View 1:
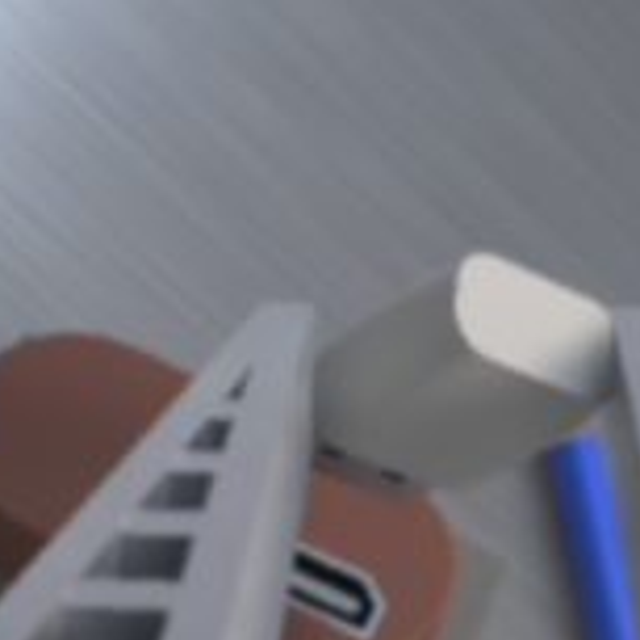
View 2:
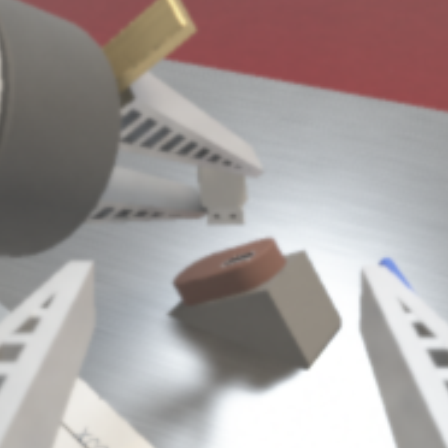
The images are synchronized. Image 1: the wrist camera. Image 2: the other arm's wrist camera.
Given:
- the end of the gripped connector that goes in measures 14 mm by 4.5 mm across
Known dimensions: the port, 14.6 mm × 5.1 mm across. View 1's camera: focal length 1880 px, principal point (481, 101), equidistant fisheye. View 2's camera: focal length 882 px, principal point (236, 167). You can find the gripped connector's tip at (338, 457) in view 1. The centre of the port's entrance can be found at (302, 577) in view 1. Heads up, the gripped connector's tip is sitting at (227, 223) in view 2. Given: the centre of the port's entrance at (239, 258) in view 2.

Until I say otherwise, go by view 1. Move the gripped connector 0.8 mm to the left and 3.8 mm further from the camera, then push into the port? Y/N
No. That move goes the wrong way. Swing the gripped connector's rear end 26° to the left and 7° further from the camera, pivoting on its leading end. Turn it 22° clockwise, as seen from its rear end. Move the gripped connector 0.8 mm to the left and 3.8 mm nearer to the camera. Then slide it straight in.
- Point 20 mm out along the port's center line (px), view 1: (331, 447)
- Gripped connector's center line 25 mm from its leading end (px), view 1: (513, 346)
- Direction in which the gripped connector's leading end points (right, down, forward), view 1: [-0.59, 0.47, 0.66]
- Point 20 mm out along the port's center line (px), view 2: (213, 213)
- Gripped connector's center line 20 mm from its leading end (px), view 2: (221, 175)
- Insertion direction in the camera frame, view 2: [0.48, 0.86, 0.16]
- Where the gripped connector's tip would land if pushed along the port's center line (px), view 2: (244, 253)
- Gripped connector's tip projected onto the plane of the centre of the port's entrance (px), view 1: (318, 544)
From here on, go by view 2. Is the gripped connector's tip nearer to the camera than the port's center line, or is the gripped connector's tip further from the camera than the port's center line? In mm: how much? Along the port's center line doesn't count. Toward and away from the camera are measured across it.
Further, 3.0 mm
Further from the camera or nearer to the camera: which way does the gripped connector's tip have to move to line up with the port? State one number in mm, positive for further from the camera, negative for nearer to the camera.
-3.0
